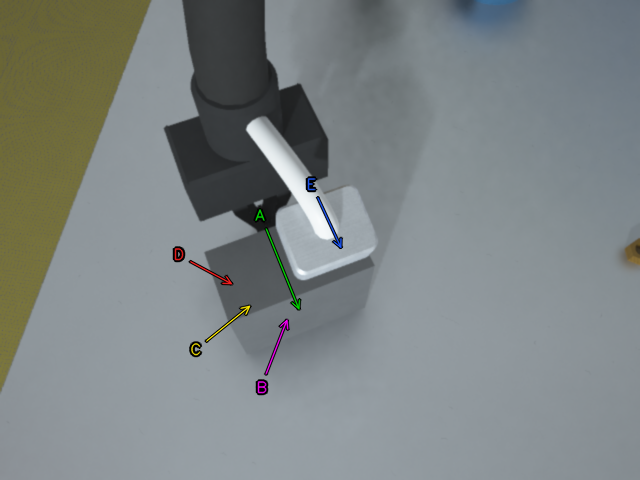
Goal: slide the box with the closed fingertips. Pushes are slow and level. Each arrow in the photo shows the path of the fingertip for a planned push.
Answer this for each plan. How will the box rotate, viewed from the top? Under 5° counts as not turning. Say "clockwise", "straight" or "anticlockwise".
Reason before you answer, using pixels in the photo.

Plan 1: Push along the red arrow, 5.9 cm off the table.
Center of mass: [292, 282]
Path: [190, 261] to [231, 283]
Looking along the push, its line passes 2.6 cm right of the center of mass.
Pushing on the right turns it counterclockwise.
Answer: anticlockwise
